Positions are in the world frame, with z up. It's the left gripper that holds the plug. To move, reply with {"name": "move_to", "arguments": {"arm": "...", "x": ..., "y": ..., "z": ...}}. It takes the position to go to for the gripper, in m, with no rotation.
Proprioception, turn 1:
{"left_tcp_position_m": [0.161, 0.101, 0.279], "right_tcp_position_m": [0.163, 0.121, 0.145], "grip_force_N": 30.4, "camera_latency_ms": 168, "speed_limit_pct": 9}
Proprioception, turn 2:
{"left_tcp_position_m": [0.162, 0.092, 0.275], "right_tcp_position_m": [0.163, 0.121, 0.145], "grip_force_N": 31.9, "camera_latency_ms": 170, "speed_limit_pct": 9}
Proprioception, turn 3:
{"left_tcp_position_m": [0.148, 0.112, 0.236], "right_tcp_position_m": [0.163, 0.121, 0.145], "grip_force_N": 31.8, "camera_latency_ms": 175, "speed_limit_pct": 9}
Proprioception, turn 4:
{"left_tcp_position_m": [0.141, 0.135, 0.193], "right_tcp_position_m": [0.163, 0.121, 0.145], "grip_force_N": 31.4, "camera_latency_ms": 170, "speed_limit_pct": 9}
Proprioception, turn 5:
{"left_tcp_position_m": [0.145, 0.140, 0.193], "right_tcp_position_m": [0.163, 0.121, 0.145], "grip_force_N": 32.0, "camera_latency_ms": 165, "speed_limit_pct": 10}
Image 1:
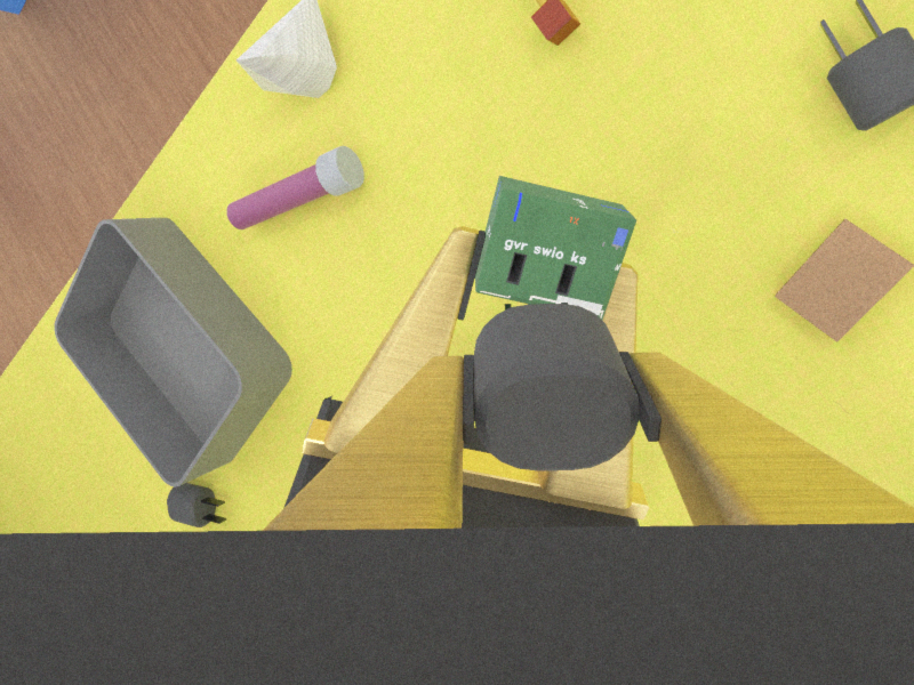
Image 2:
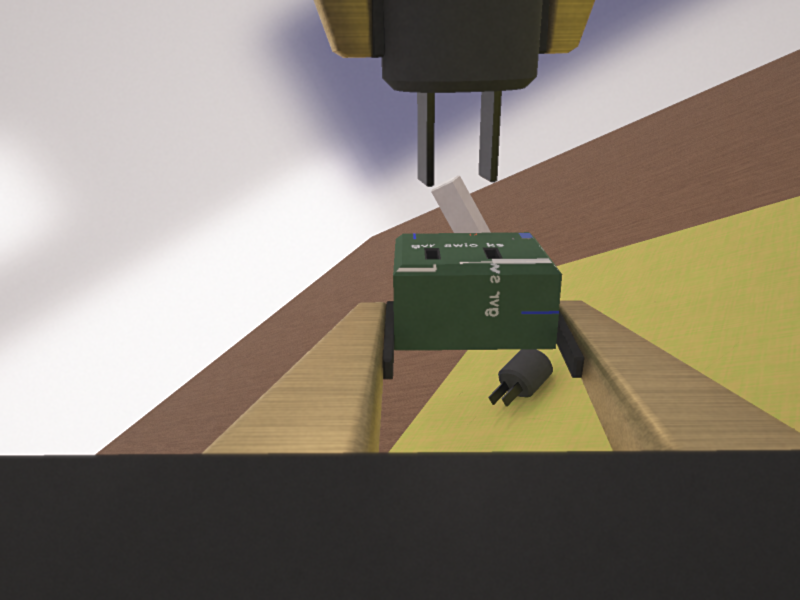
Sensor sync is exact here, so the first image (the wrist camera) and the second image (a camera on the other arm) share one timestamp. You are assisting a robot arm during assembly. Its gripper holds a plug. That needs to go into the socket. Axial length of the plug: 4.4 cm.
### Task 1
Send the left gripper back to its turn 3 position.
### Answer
{"name": "move_to", "arguments": {"arm": "left", "x": 0.148, "y": 0.112, "z": 0.236}}

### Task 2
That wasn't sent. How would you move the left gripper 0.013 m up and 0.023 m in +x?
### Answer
{"name": "move_to", "arguments": {"arm": "left", "x": 0.168, "y": 0.140, "z": 0.206}}
